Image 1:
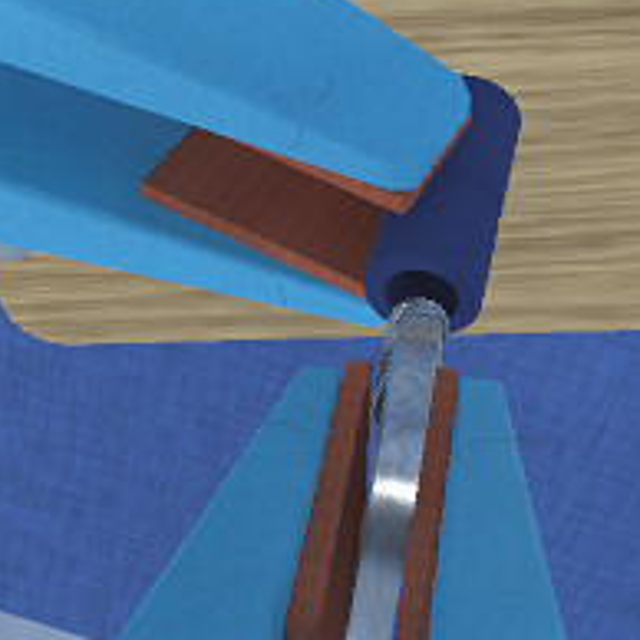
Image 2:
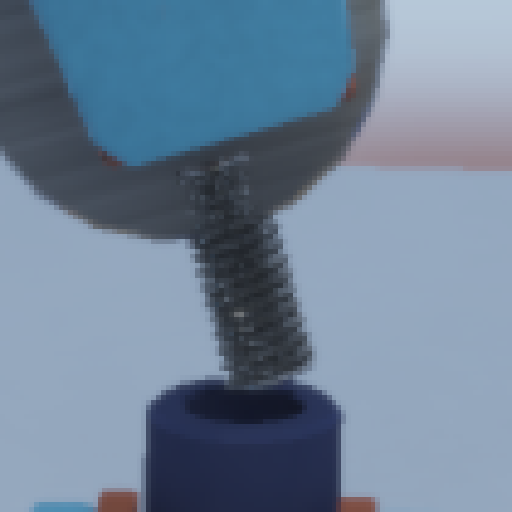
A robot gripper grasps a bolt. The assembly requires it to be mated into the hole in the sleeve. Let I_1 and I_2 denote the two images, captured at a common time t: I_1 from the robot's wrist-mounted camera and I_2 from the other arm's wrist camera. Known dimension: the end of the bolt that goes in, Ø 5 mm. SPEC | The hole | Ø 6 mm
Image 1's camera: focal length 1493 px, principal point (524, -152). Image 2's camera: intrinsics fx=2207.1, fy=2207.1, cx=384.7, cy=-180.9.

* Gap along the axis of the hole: 1.4 mm

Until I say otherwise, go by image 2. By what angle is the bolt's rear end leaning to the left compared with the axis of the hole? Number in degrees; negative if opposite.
17

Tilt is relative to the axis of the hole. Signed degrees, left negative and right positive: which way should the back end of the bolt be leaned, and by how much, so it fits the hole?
+17°
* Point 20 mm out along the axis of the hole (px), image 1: (363, 518)

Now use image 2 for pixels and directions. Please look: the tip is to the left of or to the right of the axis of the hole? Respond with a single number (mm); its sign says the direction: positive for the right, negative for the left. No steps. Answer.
1.4

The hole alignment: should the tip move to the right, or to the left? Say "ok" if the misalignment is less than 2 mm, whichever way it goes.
ok
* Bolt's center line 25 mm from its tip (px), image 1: (382, 540)
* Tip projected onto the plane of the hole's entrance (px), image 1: (421, 309)
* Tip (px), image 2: (273, 376)
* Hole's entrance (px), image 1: (421, 297)
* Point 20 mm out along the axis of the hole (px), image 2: (255, 9)
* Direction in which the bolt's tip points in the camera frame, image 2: [0.27, 0.96, -0.03]
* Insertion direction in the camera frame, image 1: [0.14, -0.52, 0.84]
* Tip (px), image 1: (418, 322)

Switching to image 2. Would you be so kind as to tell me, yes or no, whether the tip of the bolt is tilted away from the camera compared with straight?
No

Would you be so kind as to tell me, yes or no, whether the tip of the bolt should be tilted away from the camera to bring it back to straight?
Yes
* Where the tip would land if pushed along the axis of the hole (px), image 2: (272, 403)
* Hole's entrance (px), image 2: (244, 403)
